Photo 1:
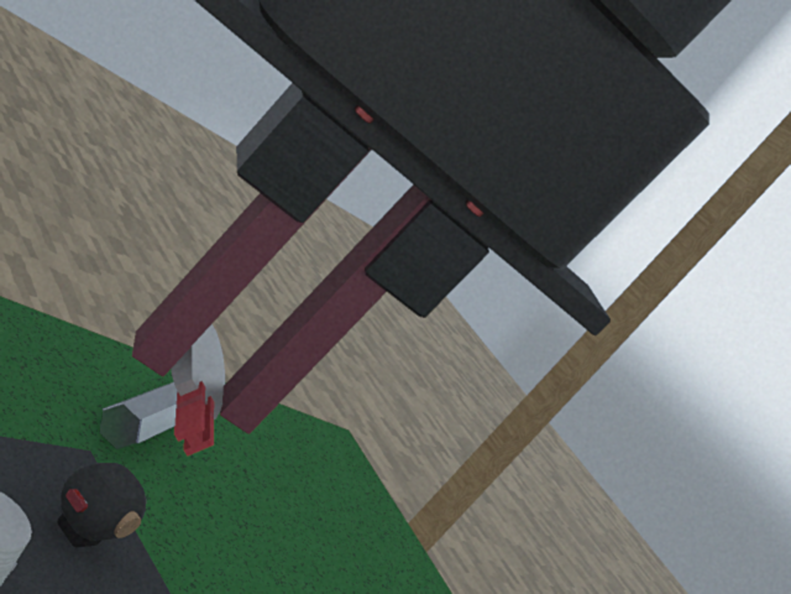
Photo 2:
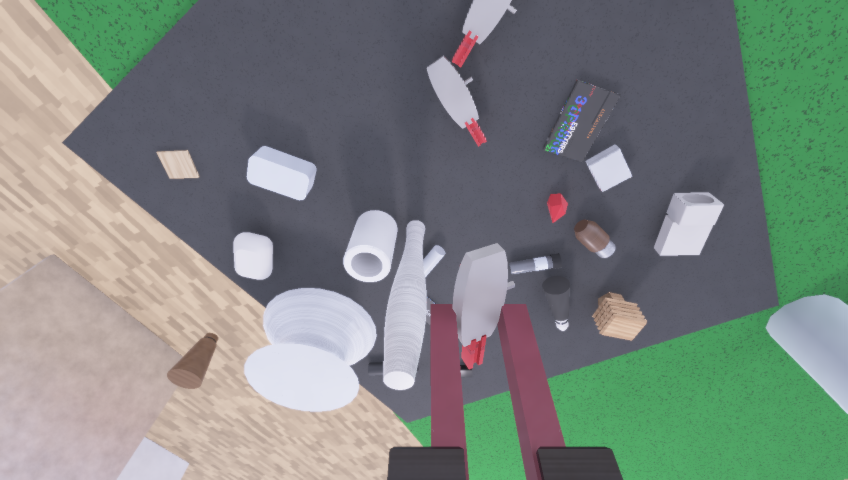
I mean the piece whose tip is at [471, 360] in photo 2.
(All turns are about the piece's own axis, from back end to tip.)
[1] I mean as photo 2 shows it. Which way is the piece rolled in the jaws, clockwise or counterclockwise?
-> Counterclockwise

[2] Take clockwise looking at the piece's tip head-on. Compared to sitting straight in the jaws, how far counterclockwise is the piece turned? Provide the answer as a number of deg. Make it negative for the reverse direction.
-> -25

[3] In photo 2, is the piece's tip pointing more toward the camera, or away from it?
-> Away

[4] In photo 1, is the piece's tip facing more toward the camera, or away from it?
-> Toward

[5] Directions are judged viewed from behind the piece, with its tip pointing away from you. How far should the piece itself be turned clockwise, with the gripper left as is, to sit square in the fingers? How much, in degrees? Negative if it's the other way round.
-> 25
